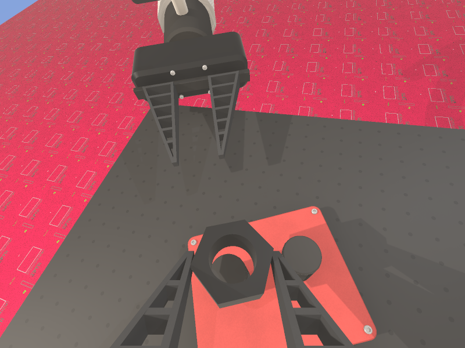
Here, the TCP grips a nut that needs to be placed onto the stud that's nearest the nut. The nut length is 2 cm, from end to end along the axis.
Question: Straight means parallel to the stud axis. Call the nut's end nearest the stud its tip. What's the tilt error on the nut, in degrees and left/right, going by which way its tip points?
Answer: 8° left
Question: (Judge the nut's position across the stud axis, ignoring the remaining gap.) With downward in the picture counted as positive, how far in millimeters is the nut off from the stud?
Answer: -2 mm
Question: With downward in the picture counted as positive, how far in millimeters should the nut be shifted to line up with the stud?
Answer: +2 mm
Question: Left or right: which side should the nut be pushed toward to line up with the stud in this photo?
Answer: left
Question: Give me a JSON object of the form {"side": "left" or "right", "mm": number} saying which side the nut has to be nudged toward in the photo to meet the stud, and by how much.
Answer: {"side": "left", "mm": 4}
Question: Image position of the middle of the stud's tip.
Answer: [227, 273]
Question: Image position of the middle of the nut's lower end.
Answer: [232, 267]
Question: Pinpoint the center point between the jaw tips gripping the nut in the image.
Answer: [232, 255]
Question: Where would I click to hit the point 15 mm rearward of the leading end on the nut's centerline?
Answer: [232, 260]
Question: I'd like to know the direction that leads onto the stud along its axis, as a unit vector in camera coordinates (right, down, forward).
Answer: [0.15, 0.53, 0.84]
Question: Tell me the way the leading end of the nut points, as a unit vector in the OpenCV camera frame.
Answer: [0.00, 0.59, 0.81]
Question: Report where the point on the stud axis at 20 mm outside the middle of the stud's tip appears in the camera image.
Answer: [221, 267]
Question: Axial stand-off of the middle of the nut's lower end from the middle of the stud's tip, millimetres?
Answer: Unclear from nearly end-on: about 2 to 18 mm. A look from the side would help.
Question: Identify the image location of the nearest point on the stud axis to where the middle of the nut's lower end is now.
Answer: [225, 271]
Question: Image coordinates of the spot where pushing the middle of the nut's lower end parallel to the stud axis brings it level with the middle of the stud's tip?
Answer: [234, 268]
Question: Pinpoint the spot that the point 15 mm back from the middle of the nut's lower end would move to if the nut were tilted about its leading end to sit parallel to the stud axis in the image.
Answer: [228, 262]
